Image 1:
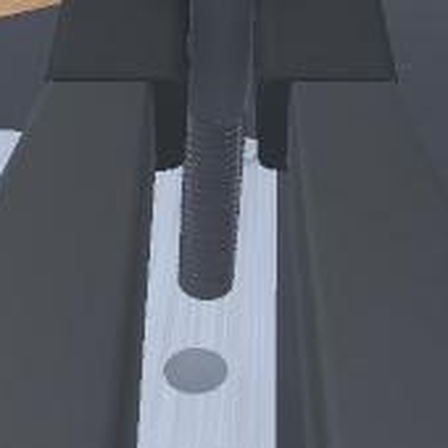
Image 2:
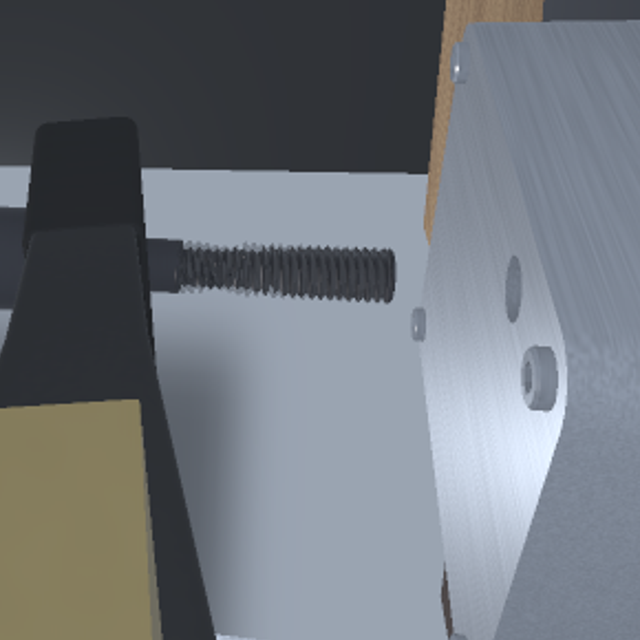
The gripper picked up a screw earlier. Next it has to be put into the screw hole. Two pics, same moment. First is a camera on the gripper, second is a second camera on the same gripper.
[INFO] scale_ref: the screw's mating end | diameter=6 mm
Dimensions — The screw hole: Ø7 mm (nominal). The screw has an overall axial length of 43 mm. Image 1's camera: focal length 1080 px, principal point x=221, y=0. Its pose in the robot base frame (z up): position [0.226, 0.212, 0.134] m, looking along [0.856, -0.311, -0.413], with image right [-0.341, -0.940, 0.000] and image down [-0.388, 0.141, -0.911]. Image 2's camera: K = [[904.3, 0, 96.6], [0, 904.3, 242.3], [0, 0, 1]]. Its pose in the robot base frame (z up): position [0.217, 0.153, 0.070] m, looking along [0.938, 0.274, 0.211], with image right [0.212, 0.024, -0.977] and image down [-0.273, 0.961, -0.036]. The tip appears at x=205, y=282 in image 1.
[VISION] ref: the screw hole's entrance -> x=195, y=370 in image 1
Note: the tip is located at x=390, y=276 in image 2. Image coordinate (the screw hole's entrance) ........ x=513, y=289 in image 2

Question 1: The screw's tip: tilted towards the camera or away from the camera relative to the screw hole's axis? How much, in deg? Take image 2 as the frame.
5° away
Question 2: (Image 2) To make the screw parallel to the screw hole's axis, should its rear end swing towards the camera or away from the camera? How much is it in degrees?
5° away
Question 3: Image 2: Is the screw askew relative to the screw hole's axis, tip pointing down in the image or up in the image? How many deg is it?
0°
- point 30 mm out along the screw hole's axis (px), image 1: x=192, y=134
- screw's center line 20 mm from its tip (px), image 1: x=215, y=123
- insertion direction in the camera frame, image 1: [0.00, 0.91, 0.41]
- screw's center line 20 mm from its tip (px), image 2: x=198, y=267
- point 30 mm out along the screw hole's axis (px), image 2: x=219, y=276
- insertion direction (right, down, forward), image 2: [0.98, 0.04, -0.21]
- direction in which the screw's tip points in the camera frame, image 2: [0.99, 0.04, -0.13]
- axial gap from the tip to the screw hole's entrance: 12 mm
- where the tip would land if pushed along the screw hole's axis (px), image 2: x=515, y=281
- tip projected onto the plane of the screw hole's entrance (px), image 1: x=206, y=371
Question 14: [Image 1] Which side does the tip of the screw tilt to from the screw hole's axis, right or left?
left
